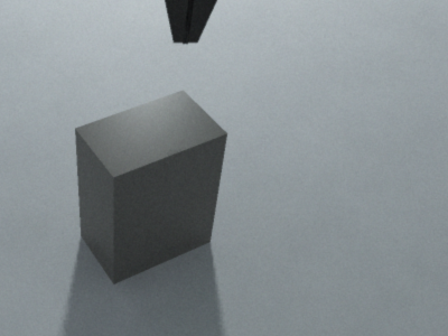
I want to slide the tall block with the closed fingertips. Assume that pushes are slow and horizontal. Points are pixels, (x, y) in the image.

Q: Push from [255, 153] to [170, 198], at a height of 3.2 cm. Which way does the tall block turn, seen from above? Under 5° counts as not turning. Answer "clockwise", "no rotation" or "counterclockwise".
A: clockwise
